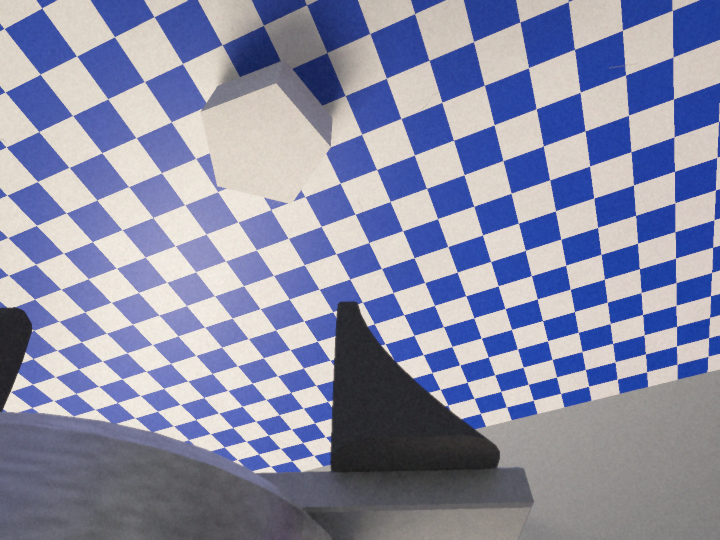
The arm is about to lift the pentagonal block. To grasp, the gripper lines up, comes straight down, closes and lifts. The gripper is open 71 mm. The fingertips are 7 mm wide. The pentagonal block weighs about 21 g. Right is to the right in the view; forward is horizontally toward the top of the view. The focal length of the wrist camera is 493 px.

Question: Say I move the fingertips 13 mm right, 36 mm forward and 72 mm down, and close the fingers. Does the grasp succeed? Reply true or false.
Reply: false

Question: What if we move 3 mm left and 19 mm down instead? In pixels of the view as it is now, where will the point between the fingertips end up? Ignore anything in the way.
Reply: [189, 264]

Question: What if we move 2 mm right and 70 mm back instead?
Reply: [237, 476]
